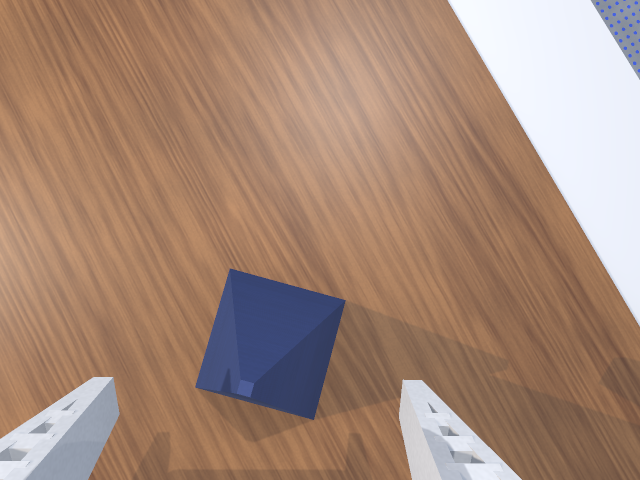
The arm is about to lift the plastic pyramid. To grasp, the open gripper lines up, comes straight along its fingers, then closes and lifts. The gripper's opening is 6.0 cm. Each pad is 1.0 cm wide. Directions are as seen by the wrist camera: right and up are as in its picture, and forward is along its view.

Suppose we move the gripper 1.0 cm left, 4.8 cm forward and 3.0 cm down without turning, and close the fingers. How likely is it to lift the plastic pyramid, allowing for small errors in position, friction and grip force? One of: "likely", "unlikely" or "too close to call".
unlikely

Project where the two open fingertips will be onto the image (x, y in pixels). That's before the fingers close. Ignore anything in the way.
[154, 435] and [341, 436]

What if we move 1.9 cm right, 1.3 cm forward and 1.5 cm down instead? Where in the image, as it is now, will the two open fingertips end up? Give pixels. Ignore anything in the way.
[220, 438] and [468, 440]

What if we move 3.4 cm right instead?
[276, 396] and [558, 398]

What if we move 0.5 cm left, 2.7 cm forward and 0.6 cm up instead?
[143, 339] and [364, 341]
